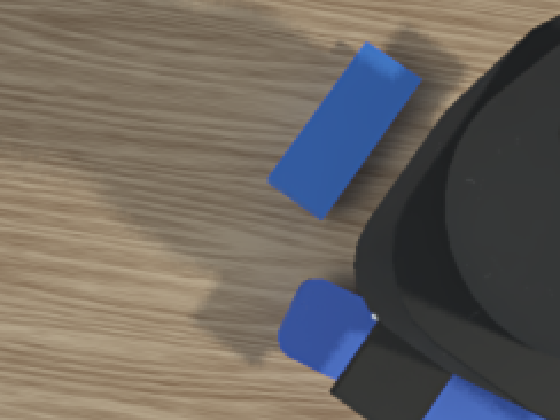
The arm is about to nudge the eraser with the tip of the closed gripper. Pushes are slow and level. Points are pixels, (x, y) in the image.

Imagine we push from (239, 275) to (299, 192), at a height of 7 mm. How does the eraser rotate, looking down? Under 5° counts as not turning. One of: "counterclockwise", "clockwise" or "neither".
neither
